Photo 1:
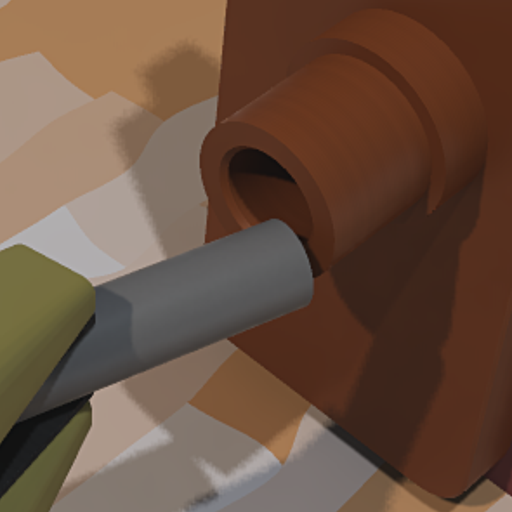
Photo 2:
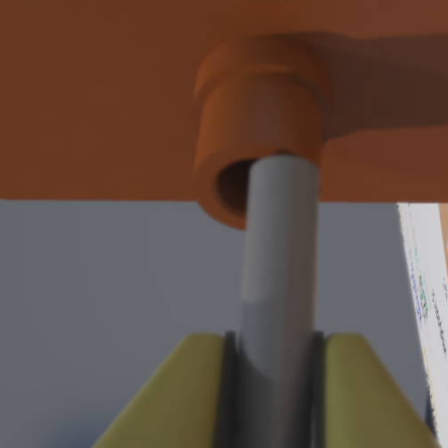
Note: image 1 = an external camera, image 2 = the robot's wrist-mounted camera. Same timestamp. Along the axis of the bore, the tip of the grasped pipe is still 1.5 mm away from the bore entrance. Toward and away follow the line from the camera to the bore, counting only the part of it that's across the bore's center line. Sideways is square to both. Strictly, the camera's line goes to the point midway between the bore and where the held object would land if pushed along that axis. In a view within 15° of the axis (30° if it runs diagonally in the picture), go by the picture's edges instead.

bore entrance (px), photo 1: (265, 202)
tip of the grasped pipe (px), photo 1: (287, 263)
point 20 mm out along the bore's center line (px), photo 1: (137, 293)
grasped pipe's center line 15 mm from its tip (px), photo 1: (170, 308)
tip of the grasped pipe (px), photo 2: (285, 173)
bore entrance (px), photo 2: (256, 190)
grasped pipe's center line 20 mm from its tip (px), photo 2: (279, 297)
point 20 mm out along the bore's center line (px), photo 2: (248, 292)
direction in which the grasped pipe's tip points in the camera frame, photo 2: [0.03, -0.90, 0.44]
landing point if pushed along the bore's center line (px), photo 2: (285, 166)
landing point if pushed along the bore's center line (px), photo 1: (296, 256)

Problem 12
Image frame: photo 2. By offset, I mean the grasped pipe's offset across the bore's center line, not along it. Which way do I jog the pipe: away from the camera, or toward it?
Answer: away

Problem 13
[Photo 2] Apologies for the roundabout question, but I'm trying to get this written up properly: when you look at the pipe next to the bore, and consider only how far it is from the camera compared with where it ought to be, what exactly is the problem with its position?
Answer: It's too close to the camera

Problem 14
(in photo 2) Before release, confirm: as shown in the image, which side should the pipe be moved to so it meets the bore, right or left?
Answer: Left

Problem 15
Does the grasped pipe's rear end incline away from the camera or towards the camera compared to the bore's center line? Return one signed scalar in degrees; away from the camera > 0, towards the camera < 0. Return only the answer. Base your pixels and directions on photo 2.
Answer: 15

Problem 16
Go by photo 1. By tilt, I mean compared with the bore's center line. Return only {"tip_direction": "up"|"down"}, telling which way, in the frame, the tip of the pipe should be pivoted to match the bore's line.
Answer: {"tip_direction": "up"}

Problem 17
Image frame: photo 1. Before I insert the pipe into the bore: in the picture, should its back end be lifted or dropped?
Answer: Dropped

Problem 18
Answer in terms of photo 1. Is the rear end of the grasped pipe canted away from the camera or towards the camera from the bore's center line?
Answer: away

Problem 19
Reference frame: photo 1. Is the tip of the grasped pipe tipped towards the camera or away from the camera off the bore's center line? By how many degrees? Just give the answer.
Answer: 7° towards
